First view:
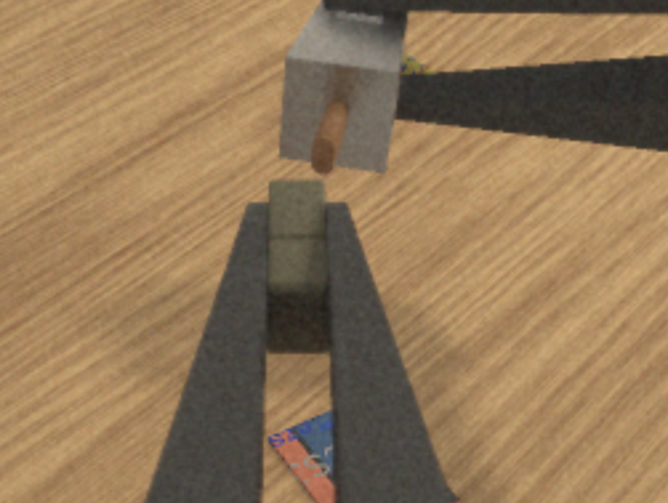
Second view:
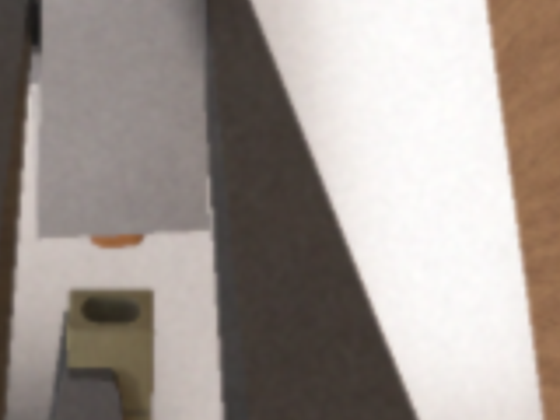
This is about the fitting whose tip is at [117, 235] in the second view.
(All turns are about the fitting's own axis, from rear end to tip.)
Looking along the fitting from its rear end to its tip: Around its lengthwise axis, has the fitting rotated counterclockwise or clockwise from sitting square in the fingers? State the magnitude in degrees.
counterclockwise, 4°
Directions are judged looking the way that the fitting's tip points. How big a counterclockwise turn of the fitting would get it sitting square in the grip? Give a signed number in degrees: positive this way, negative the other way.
-4
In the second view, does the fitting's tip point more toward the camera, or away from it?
away
